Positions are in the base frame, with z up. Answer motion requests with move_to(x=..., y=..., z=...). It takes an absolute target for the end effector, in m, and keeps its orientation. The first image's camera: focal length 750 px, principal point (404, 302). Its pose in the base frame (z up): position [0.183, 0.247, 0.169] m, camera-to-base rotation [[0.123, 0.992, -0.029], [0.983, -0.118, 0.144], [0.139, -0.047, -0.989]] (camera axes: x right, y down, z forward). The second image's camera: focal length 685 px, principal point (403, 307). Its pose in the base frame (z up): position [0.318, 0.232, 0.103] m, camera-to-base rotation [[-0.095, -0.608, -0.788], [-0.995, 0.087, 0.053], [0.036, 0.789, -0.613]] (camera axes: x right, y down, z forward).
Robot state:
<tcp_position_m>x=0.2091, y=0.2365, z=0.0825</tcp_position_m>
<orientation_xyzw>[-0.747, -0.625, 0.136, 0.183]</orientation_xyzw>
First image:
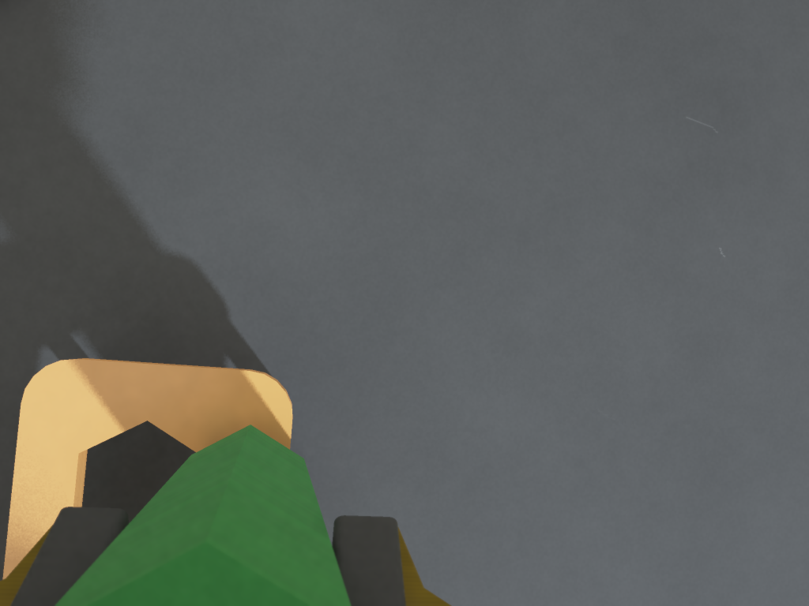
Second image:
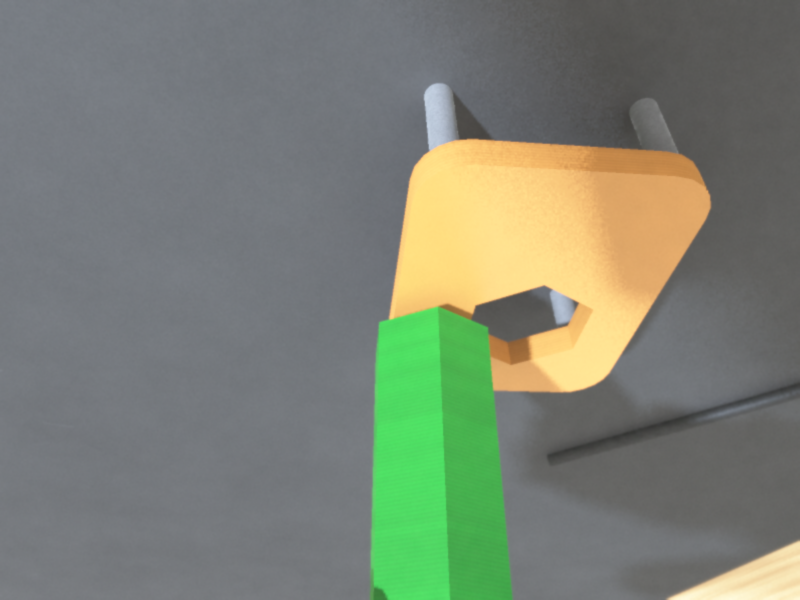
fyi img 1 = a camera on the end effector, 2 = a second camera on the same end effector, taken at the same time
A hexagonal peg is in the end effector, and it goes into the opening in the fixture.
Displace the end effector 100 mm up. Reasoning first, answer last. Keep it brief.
Now at x=0.2091, y=0.2365, z=0.0825
Move by x=0.0000, y=0.0000, z=0.1000
x: 0.2091 + 0.0000 = 0.2091
y: 0.2365 + 0.0000 = 0.2365
z: 0.0825 + 0.1000 = 0.1825
=> move_to(x=0.2091, y=0.2365, z=0.1825)
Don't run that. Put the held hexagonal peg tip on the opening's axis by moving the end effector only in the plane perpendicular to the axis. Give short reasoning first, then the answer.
Now at x=0.2091, y=0.2365, z=0.0825
Move by x=-0.0017, y=-0.0191, z=0.0000
x: 0.2091 - 0.0017 = 0.2074
y: 0.2365 - 0.0191 = 0.2174
z: 0.0825 + 0.0000 = 0.0825
=> move_to(x=0.2074, y=0.2174, z=0.0825)
